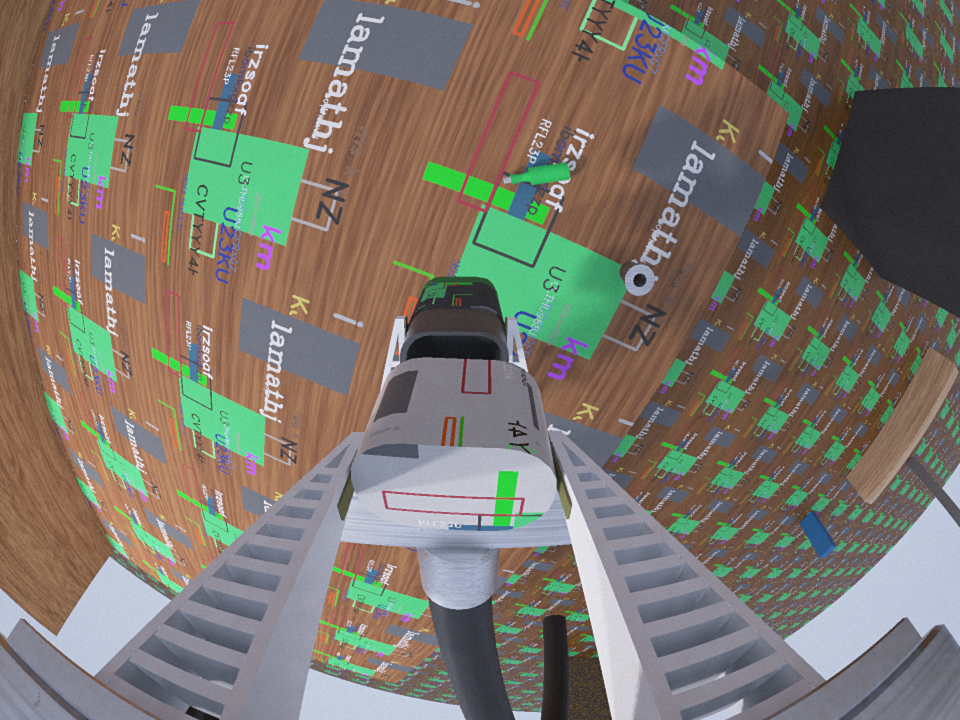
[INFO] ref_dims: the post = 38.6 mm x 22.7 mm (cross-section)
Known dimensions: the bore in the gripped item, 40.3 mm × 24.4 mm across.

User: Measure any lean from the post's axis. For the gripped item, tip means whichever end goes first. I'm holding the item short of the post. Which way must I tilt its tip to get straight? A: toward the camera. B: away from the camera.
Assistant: B

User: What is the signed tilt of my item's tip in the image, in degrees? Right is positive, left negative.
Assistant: 2°

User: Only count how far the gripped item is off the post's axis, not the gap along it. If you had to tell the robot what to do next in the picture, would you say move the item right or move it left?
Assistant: I'd say move it left.

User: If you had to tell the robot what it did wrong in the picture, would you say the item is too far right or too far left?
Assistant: I'd say it's too far right.

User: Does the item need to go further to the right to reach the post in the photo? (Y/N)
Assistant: N

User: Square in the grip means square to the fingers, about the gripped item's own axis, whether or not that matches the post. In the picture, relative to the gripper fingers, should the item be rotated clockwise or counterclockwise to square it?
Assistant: It should be rotated counterclockwise.

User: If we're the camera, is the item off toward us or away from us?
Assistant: toward us

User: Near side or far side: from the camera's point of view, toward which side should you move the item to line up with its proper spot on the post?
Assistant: Far side
